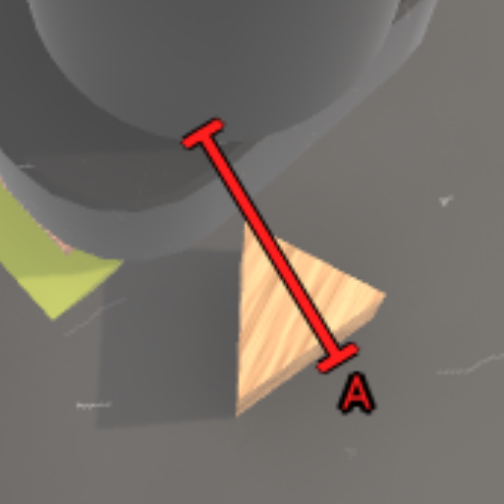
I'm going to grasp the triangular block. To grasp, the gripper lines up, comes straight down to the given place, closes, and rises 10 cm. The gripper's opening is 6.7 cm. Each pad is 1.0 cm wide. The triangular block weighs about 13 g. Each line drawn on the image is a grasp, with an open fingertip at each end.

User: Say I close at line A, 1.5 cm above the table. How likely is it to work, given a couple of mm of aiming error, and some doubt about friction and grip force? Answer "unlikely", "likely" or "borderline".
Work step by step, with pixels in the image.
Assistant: Open fingertips: [202, 133] and [337, 358]
Way in: clear.
The fingers overlap it by 1.4 cm from their tips.
Width at the pads: 3.4 cm
Once gripped, the pads press on it head-on.
Weight: about 13 g
Center of mass: [286, 316], 0.7 cm horizontally from the middle of where it's gripped
The pads can hold that.
Answer: likely
